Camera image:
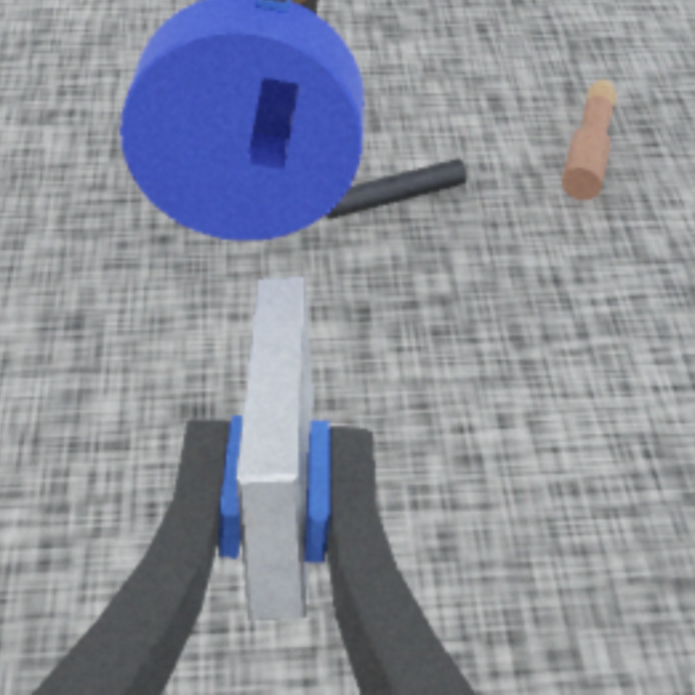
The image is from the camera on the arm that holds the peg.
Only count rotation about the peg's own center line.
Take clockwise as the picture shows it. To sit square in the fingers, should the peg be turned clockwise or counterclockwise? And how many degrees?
6.8° clockwise
